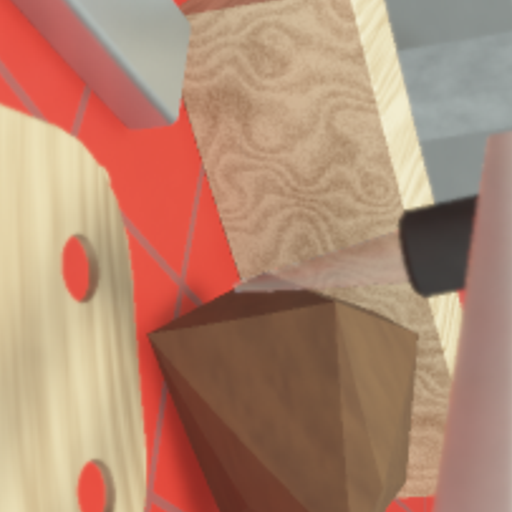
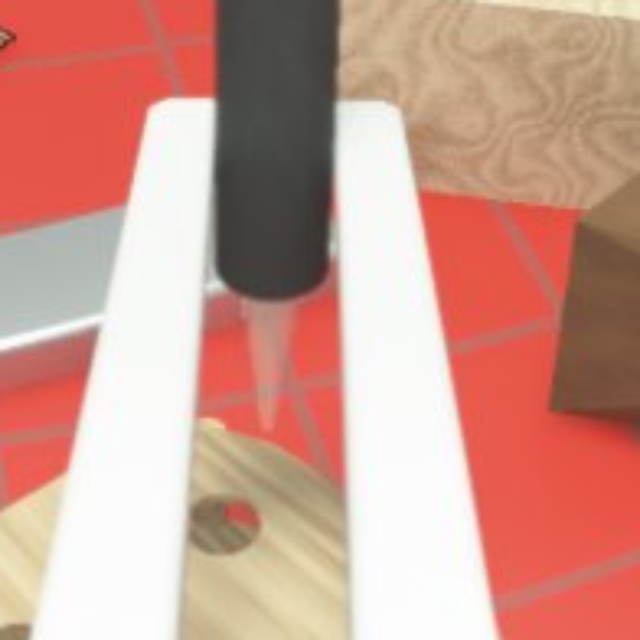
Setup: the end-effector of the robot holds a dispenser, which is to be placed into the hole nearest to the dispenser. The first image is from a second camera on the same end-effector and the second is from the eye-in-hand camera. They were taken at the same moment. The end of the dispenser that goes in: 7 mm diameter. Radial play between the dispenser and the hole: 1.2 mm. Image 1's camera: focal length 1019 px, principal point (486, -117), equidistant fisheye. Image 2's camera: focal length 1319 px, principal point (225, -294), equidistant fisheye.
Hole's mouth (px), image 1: (80, 268)
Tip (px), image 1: (235, 286)
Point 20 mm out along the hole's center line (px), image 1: (213, 259)
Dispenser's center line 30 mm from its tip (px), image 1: (461, 244)
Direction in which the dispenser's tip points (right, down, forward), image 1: [-0.97, 0.23, 0.00]
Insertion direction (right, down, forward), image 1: [-0.97, 0.19, 0.12]
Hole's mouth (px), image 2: (221, 524)
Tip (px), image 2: (267, 426)
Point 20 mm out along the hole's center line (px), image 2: (219, 433)
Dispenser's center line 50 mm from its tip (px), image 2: (276, 47)
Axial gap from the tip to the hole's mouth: 20.9 mm
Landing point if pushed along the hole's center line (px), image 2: (265, 522)
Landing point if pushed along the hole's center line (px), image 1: (98, 294)
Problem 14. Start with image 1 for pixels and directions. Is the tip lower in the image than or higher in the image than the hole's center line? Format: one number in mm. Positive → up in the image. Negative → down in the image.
-3.7
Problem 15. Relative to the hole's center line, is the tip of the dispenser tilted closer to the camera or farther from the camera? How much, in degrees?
Closer, 6°
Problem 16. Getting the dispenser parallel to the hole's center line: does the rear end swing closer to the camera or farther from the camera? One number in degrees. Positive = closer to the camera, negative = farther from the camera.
6
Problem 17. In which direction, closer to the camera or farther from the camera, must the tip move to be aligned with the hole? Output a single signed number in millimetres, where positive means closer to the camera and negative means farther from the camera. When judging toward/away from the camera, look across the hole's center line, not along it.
3.9
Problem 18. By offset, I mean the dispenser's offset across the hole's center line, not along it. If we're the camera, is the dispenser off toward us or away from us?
away from us
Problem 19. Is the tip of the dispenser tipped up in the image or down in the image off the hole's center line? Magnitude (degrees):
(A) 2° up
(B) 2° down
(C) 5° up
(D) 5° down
D
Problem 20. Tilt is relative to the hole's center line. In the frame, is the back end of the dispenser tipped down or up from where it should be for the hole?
up
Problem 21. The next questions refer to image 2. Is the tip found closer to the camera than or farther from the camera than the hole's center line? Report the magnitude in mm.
Farther, 0.3 mm
